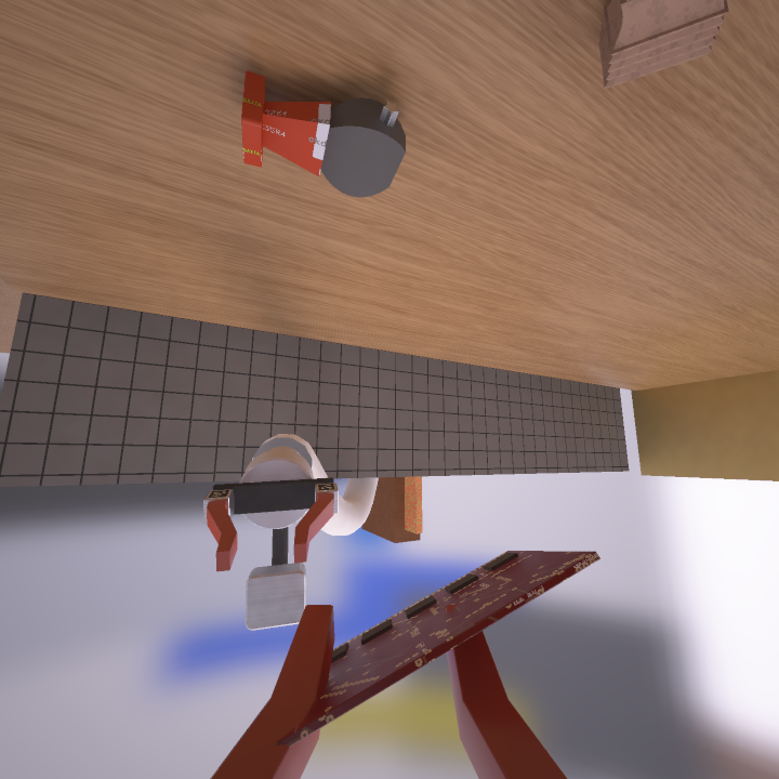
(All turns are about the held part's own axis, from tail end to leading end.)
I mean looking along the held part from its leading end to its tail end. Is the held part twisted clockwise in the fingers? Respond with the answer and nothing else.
Yes
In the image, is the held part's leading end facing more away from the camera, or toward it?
Away
